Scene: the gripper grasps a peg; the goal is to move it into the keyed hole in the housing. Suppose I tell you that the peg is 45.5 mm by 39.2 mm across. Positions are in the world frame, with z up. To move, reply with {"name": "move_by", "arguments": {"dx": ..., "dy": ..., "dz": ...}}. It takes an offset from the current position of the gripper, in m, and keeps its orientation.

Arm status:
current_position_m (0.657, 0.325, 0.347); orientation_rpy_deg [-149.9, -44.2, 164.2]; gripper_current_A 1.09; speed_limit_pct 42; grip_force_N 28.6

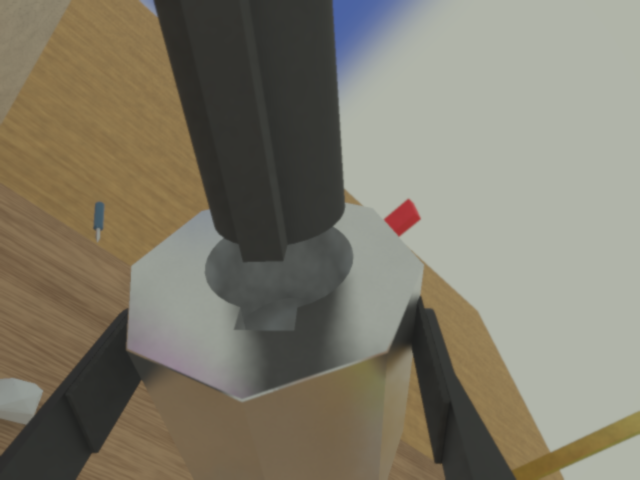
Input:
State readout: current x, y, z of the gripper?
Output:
(0.657, 0.325, 0.347)
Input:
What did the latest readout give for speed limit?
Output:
42%
